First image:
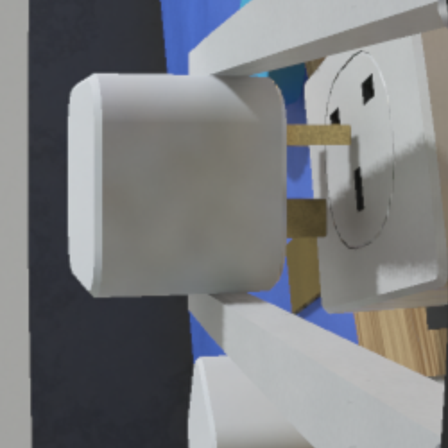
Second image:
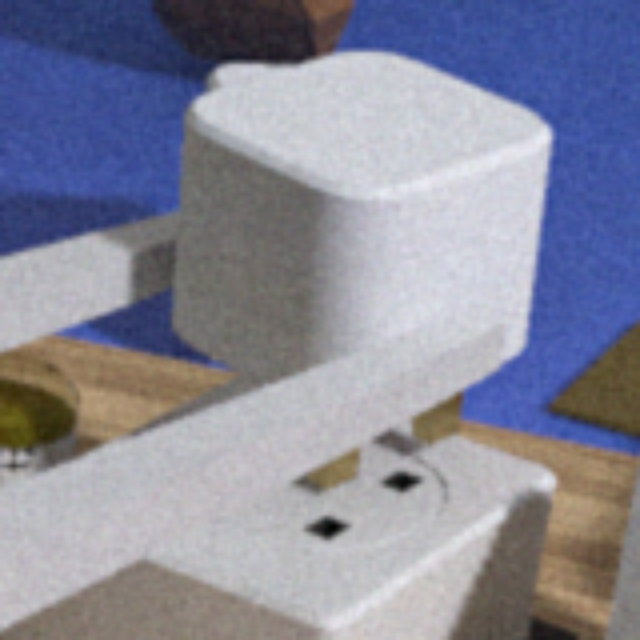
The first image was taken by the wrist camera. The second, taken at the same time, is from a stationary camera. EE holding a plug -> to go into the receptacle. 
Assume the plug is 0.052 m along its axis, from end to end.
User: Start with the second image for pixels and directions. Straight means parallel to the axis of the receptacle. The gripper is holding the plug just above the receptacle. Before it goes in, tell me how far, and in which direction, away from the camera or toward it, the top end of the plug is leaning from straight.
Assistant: 5 degrees, toward the camera

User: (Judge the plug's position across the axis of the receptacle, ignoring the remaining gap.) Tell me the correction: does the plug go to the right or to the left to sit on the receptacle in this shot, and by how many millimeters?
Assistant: To the left, 3.3 millimeters

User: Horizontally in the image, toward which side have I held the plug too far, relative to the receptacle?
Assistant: The right.

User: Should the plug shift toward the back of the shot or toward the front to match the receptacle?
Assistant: Toward the front

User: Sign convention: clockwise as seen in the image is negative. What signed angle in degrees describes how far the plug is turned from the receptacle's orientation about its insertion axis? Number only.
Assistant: -14

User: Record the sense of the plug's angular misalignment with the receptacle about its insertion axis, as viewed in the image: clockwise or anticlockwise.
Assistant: clockwise

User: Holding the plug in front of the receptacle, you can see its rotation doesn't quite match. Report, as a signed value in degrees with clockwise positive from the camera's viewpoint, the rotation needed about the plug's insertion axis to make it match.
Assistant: -14 degrees

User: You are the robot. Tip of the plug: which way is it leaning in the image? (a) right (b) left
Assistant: a

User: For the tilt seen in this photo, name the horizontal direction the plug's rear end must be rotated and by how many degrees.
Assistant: Right, 3°

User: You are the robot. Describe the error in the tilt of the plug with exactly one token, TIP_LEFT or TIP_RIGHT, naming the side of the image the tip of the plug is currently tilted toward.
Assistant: TIP_RIGHT
